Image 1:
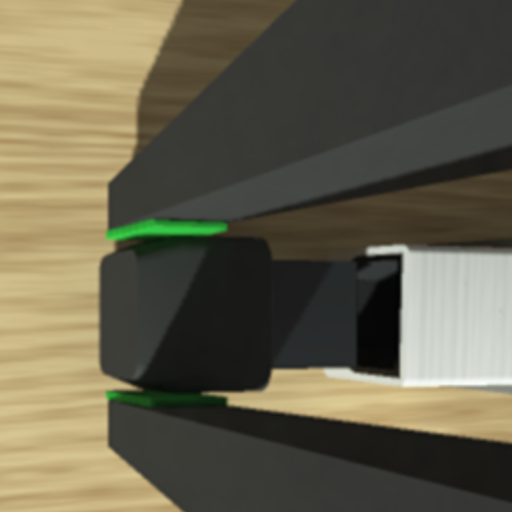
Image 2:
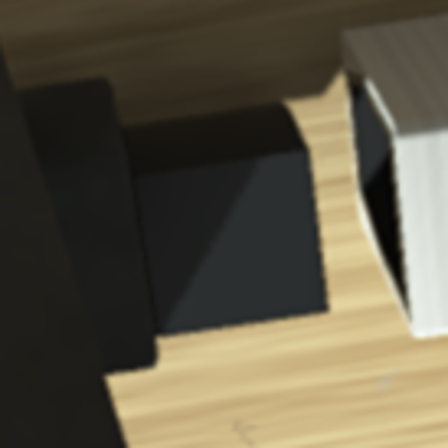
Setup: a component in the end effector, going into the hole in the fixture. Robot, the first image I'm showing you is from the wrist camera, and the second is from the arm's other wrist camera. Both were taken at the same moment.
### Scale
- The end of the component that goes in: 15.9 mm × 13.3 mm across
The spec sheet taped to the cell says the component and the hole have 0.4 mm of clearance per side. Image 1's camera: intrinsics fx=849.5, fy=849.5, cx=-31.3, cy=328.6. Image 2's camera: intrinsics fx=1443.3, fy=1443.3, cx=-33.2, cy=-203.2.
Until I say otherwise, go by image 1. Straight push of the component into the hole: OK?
Not yet. Roll the component 2.1 degrees clockwise, as seen from its tail end. Then slide it straight in.

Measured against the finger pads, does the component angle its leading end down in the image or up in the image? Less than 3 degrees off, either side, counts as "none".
none
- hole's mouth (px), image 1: (363, 314)
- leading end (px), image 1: (328, 315)
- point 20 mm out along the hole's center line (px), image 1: (252, 314)
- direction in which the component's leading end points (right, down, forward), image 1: [0.97, 0.00, 0.25]
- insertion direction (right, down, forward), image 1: [0.97, 0.00, 0.25]
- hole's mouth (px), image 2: (376, 178)
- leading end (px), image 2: (303, 191)
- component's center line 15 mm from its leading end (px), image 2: (137, 216)
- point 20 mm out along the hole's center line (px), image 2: (154, 212)
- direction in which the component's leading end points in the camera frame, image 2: [0.99, -0.17, -0.05]
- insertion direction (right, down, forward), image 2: [0.99, -0.17, -0.05]
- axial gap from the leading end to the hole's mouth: 6.6 mm
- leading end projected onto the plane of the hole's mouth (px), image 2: (376, 180)
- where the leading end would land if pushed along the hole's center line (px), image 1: (363, 315)
